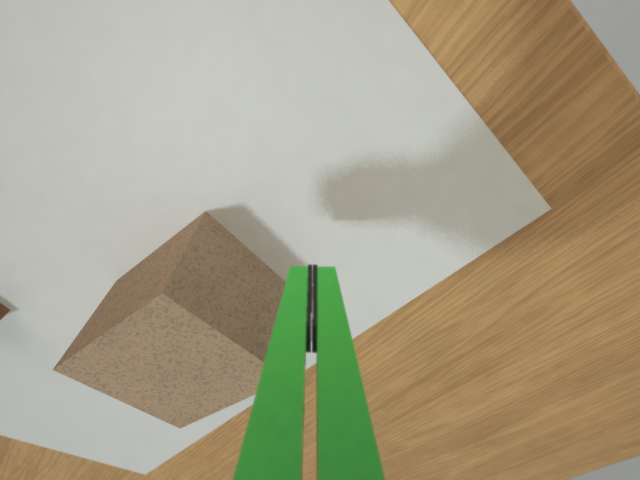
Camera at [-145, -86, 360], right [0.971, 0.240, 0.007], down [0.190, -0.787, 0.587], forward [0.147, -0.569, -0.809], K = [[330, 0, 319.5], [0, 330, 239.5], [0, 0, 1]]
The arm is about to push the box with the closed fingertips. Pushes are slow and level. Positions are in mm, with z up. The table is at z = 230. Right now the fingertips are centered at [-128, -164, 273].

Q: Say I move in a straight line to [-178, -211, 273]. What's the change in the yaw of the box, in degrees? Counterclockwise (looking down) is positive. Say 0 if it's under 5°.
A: 20

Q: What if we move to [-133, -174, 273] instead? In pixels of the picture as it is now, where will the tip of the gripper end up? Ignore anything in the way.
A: [293, 295]

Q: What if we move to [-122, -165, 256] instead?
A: [327, 253]

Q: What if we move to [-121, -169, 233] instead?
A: [325, 230]
